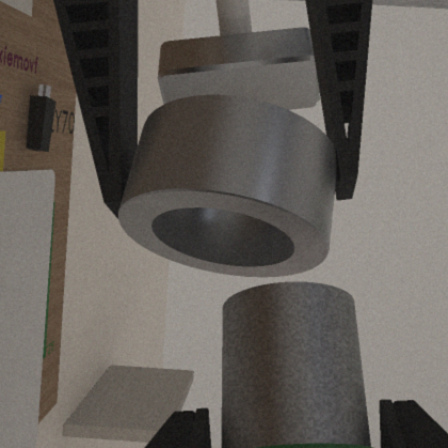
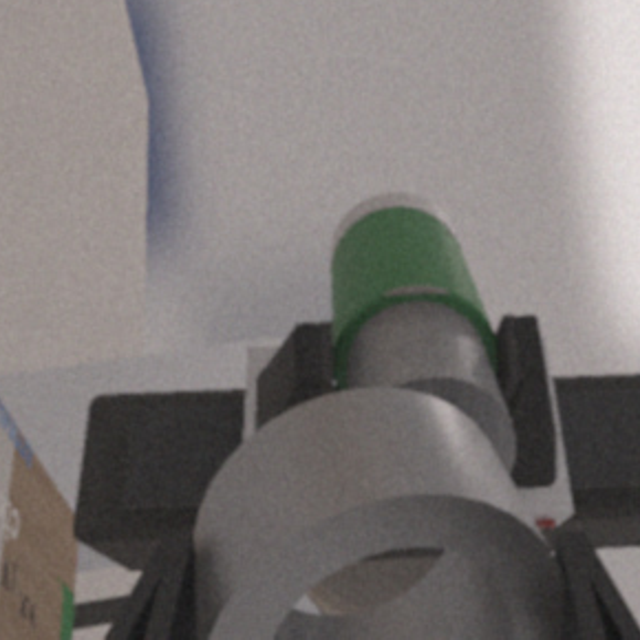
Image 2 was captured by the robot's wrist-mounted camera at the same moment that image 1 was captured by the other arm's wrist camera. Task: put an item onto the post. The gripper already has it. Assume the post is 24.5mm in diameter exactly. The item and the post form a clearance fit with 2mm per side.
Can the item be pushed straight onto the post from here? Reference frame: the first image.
No. Swing the item's tail end 10° to the left and 4° further from the camera, pivoting on its leading end. Move the item 12.2 mm to the right. Then slide it straight on.
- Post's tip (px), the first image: (288, 307)
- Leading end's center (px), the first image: (223, 239)
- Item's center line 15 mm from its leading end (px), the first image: (235, 173)
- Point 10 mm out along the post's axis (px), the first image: (285, 257)
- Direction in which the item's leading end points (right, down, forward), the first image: [-0.14, 0.85, -0.51]
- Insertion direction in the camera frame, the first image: [0.04, 0.82, -0.57]
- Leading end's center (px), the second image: (354, 526)
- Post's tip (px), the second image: (434, 451)
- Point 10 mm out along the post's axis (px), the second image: (442, 495)
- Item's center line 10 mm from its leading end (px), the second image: (372, 585)
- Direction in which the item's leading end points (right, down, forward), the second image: [-0.23, -0.27, 0.94]
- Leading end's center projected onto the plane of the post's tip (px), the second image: (352, 461)
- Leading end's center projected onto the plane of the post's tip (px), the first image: (222, 308)
